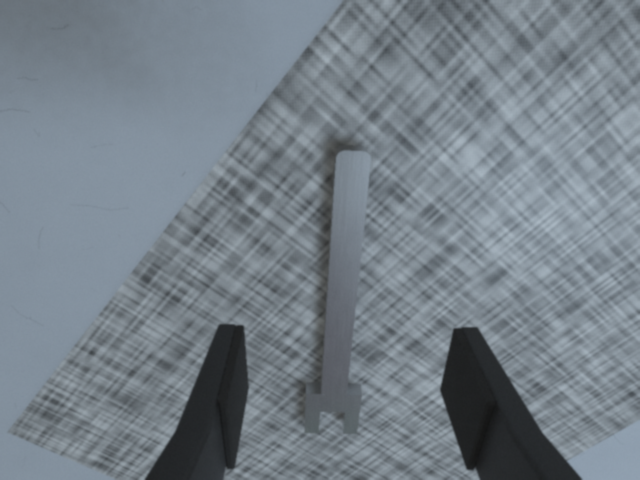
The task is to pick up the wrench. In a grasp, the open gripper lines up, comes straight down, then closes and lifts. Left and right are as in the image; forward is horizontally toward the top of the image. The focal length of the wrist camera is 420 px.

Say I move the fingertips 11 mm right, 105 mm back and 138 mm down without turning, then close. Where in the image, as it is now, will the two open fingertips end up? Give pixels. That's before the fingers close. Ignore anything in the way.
(305, 327) and (382, 328)

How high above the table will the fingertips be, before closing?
7 mm

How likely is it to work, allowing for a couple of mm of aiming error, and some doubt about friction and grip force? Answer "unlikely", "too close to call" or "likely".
likely
